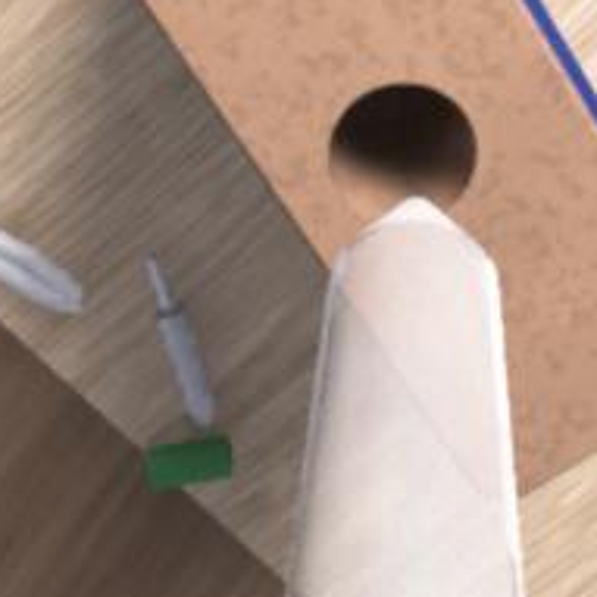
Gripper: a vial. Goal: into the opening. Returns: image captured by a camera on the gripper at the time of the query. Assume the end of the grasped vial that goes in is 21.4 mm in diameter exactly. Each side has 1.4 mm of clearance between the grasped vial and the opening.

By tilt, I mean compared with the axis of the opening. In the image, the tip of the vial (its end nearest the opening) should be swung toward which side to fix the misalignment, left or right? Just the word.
left

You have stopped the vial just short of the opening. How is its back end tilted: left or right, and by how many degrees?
Left, 8°

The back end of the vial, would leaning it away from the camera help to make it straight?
No
